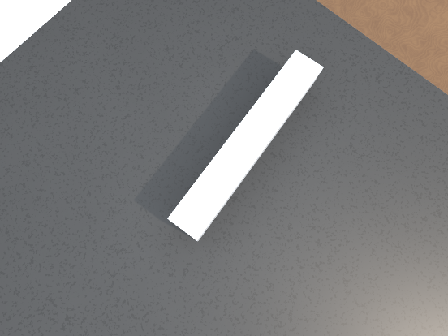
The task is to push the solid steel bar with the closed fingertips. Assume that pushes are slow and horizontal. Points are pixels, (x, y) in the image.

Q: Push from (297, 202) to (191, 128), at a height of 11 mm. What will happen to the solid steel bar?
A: It slides, and turns clockwise by about 45° (seen from above).
